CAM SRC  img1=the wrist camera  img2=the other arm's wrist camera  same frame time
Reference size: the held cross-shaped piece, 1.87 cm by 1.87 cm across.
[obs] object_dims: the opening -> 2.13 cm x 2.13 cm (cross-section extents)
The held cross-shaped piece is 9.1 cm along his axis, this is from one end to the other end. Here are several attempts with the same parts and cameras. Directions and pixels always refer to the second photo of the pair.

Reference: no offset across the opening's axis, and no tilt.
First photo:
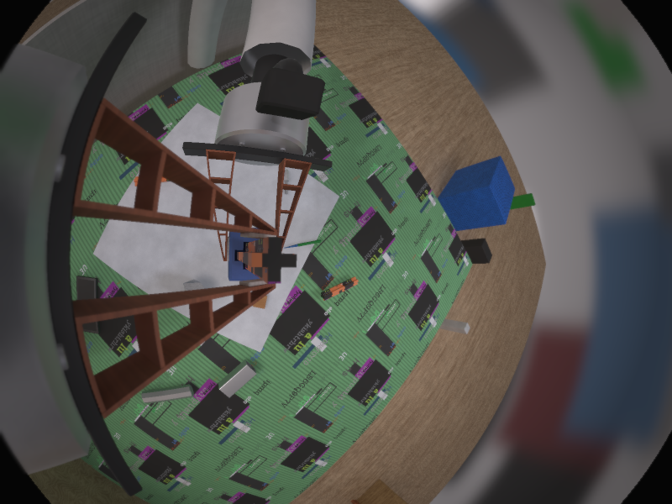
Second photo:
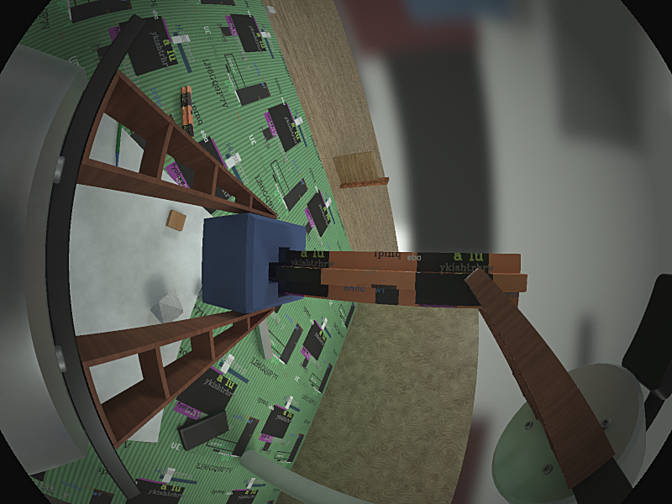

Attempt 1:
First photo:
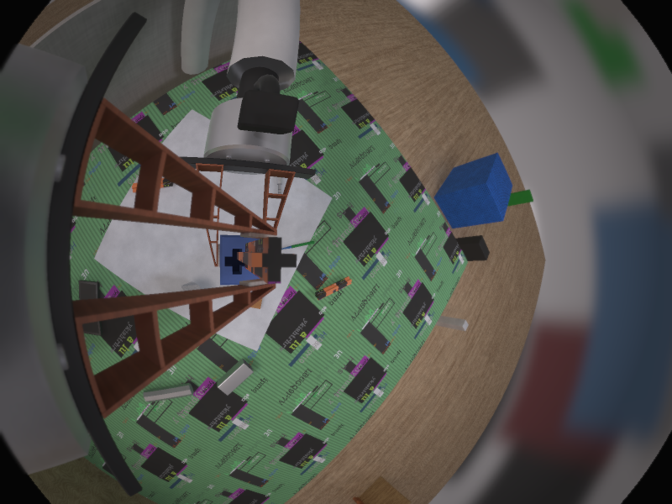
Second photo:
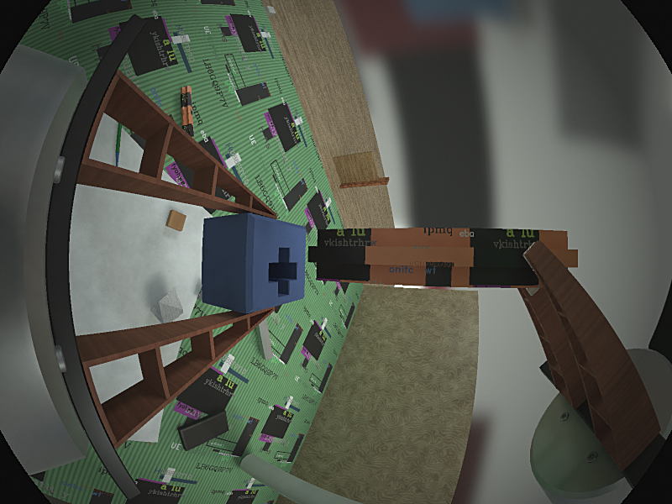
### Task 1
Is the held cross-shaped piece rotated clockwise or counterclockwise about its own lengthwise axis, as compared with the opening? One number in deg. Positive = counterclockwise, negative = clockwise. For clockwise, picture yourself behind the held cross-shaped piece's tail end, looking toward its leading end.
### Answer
-1

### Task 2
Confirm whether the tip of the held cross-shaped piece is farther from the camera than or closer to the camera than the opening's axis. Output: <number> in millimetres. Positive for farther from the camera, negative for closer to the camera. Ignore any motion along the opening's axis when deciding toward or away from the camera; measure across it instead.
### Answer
-5.5

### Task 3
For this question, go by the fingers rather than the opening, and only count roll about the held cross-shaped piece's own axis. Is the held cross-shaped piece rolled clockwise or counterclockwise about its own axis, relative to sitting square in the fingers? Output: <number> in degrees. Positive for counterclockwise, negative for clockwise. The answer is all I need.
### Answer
0

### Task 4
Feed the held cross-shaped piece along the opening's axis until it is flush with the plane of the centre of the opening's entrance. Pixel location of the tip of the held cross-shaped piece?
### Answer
(277, 254)

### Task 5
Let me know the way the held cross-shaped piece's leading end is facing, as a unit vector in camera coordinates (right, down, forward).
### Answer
[-0.92, -0.01, 0.39]

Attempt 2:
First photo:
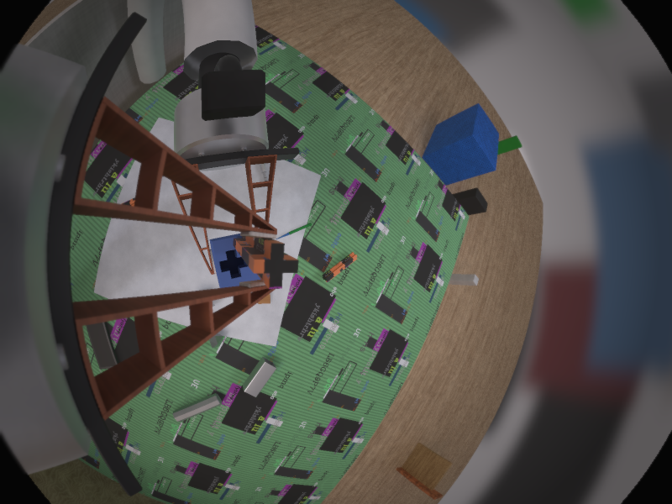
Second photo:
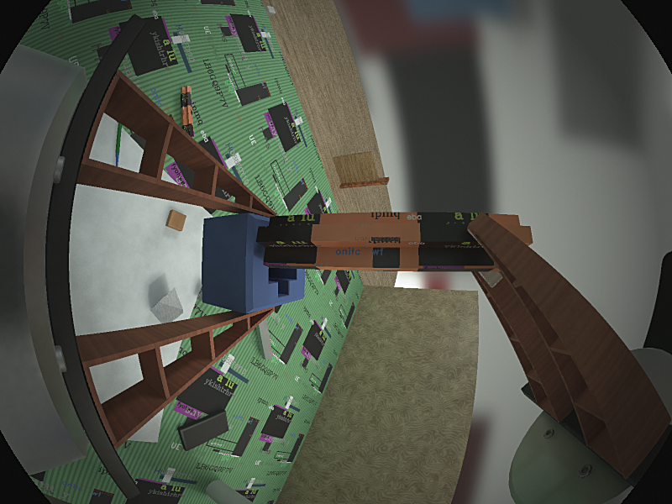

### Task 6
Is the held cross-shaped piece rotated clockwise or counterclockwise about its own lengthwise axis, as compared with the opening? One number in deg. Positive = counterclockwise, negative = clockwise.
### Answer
-13

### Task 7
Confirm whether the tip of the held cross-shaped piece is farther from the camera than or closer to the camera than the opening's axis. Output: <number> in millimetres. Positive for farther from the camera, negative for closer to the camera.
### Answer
-14.8

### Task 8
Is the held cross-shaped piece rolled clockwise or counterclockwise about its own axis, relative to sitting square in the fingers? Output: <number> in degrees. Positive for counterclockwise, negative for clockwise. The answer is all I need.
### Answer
0

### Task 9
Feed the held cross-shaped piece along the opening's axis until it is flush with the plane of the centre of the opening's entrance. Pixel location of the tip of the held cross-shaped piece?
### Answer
(263, 242)

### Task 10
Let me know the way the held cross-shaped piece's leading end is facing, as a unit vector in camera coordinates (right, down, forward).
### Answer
[-0.97, -0.01, 0.25]

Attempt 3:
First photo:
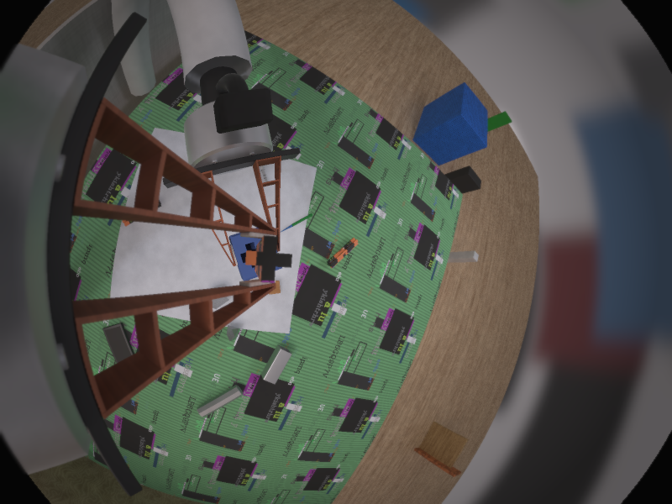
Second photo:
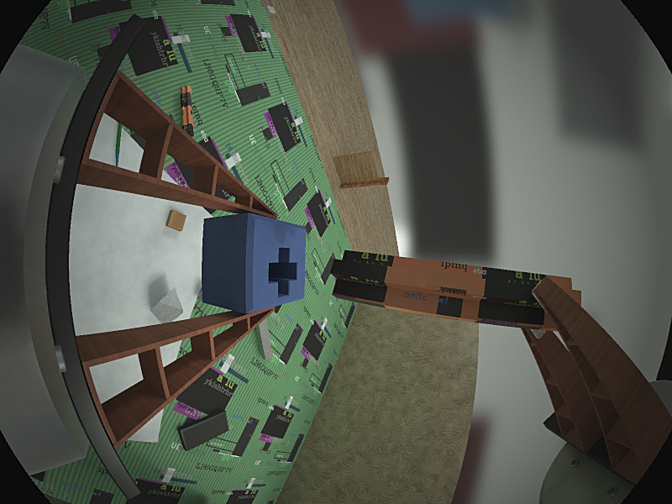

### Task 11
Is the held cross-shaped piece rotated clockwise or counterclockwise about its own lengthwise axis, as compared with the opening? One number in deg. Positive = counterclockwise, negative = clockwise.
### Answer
-22

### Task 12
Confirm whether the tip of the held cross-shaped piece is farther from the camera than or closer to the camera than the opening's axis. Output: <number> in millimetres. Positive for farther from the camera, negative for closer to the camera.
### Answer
2.3

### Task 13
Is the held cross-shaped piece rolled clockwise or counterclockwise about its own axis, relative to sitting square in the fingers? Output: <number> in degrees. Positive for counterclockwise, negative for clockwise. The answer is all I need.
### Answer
-3

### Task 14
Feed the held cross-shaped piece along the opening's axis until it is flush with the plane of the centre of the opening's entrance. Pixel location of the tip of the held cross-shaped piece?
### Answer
(287, 270)

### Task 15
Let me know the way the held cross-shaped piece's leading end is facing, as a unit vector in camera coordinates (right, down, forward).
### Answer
[-0.89, -0.11, 0.44]

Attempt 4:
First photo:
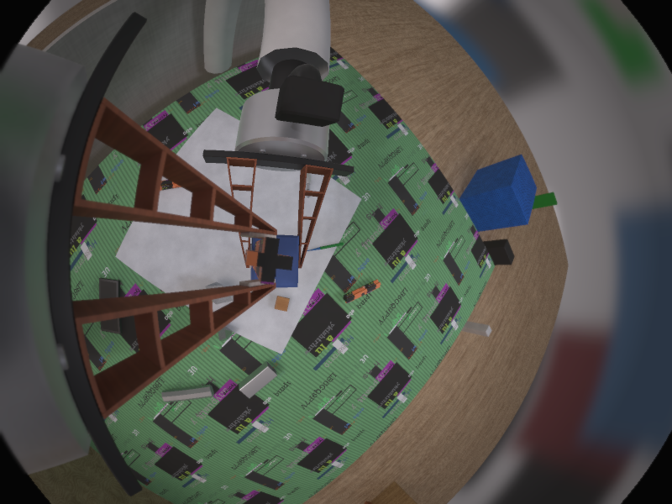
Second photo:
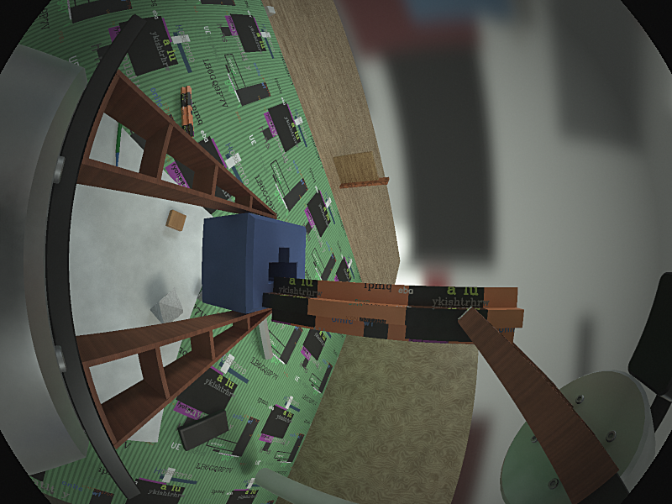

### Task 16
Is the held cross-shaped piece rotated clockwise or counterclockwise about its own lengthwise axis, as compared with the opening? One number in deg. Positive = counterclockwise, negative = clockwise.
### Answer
-6

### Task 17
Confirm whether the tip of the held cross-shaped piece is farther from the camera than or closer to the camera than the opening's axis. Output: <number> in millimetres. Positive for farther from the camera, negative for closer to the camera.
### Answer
-4.2

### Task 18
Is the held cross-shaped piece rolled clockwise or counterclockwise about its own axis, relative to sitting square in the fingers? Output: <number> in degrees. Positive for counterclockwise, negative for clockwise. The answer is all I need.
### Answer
-6

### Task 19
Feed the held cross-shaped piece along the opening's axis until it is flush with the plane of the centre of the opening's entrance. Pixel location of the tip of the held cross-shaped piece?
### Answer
(275, 298)

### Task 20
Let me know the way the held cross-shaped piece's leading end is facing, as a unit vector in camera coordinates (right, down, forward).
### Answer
[-0.93, -0.02, 0.37]

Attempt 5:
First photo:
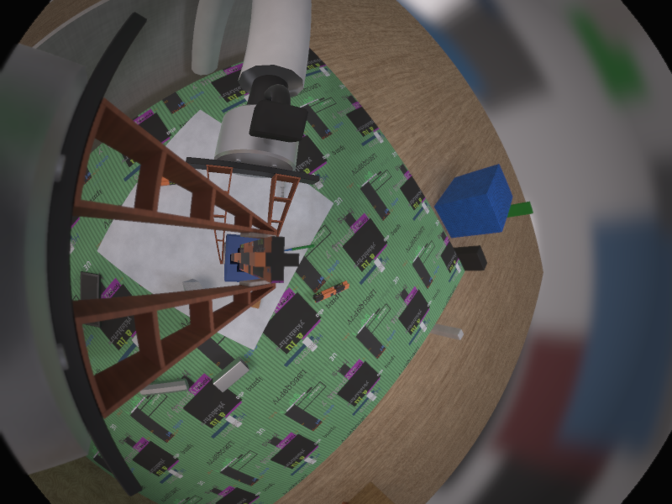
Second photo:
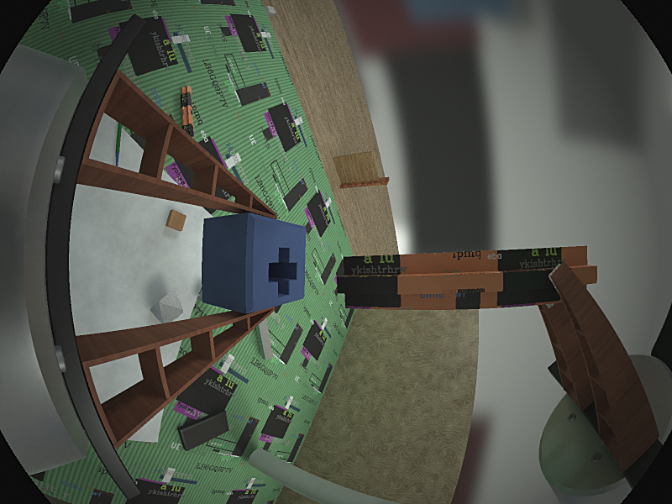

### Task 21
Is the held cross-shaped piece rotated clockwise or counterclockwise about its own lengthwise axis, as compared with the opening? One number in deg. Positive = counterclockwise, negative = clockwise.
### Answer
2

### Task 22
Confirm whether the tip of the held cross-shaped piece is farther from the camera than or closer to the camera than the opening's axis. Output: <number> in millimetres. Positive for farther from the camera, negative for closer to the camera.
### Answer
-2.9

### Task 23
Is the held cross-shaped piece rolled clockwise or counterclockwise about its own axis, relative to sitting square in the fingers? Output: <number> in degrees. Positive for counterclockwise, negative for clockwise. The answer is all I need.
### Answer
0

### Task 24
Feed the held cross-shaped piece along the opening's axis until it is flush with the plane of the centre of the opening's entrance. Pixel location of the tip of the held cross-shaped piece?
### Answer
(280, 276)

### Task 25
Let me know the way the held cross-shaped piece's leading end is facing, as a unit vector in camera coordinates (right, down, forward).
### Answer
[-0.91, 0.04, 0.40]
